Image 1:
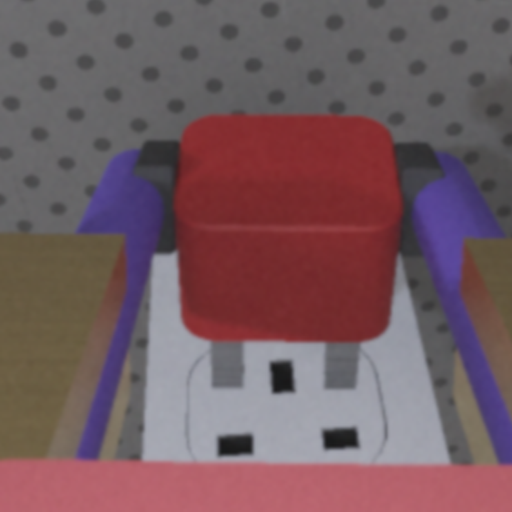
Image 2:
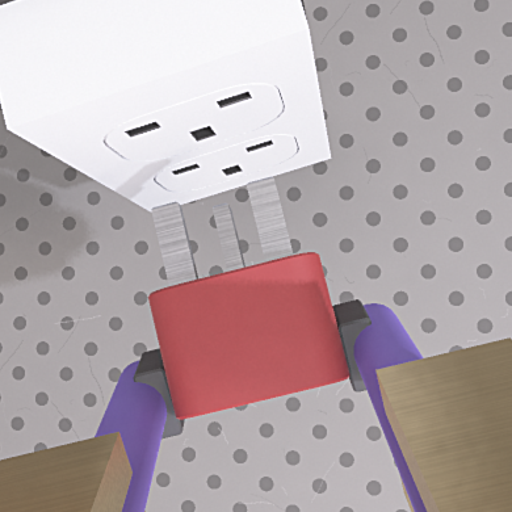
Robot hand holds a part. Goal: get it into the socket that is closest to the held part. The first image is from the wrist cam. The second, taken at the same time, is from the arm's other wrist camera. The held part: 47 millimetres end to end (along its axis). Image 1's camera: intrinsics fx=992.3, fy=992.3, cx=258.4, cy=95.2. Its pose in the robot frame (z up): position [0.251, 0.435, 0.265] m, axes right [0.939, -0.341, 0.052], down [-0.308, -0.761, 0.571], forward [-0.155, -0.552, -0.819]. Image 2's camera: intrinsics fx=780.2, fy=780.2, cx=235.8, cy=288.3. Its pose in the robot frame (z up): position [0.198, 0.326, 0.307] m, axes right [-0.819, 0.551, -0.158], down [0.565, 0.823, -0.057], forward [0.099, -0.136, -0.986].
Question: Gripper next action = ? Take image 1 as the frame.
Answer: Roll the part 4 deg counterclockwise, as seen from its tail end. Then slide it straight in.
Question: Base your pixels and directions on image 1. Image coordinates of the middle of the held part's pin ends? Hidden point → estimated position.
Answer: (283, 344)
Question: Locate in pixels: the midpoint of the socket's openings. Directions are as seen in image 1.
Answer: (284, 404)
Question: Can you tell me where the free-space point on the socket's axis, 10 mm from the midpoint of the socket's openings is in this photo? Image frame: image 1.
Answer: (284, 373)
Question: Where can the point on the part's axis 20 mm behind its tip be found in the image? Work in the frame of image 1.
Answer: (285, 275)
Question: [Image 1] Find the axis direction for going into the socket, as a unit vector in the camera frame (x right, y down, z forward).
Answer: [0.03, 0.82, 0.57]
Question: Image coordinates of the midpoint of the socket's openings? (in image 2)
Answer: (197, 125)
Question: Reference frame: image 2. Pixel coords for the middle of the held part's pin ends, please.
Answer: (217, 201)
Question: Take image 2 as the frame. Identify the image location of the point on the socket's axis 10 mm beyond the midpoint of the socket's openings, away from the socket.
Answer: (207, 165)
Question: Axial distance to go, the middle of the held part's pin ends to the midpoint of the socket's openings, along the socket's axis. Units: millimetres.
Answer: 19.1 mm
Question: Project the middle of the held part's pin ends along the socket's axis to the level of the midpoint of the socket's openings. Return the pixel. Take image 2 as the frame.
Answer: (197, 125)
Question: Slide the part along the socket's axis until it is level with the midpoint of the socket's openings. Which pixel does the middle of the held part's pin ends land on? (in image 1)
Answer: (284, 404)
